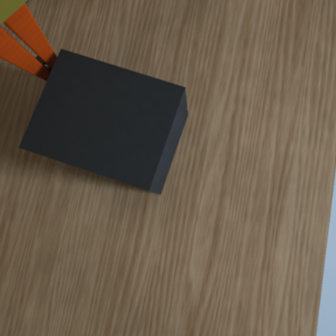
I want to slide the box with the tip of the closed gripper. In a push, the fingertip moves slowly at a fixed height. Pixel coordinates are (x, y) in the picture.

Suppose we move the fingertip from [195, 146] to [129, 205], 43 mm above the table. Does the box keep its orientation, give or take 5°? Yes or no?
No
